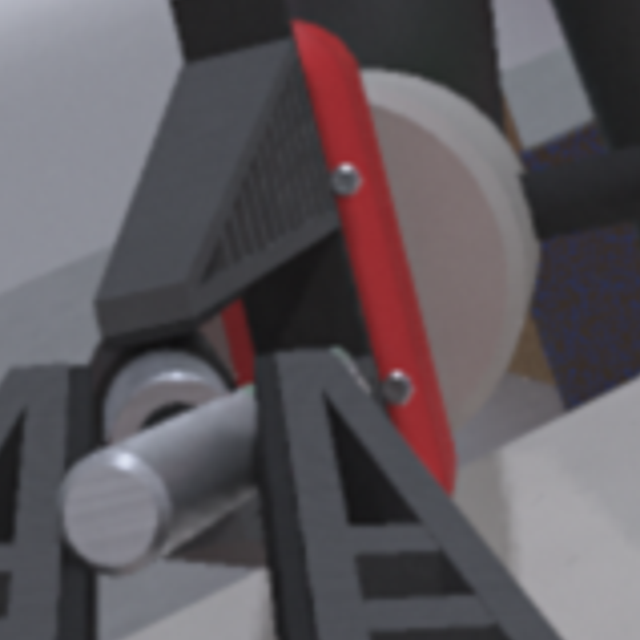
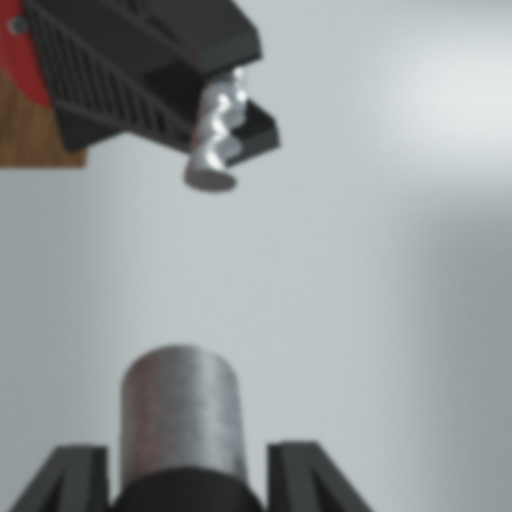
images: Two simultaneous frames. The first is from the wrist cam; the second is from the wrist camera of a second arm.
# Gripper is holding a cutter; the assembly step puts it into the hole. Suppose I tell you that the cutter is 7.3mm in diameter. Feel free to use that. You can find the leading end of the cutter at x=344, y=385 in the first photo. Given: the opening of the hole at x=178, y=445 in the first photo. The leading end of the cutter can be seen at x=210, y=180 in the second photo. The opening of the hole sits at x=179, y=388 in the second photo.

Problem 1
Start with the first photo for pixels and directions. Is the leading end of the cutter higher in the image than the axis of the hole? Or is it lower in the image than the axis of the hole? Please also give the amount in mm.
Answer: Higher, 8.8 mm
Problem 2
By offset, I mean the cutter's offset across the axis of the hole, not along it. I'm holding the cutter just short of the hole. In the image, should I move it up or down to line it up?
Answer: down
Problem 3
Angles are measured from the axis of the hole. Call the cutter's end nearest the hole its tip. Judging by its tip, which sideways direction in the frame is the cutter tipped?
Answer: Right
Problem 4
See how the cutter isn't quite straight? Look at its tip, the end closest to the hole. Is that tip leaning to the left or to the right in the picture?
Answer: Right
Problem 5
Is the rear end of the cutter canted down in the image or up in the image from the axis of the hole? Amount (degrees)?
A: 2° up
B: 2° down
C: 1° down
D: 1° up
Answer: A
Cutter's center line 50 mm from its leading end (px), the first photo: x=228, y=449
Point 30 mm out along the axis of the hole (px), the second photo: x=172, y=246
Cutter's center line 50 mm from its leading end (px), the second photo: x=224, y=97
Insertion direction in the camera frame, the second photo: [0.01, 0.51, -0.86]
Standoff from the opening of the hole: 21.4 mm
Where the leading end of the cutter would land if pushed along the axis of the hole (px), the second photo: x=219, y=279
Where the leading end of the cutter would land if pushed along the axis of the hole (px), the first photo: x=317, y=359
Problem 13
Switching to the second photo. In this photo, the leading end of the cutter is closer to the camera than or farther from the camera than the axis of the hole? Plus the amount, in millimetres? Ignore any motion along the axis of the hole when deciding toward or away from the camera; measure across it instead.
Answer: Closer, 16.3 mm
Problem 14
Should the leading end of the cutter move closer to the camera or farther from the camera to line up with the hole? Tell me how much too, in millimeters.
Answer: Farther, 16.3 mm
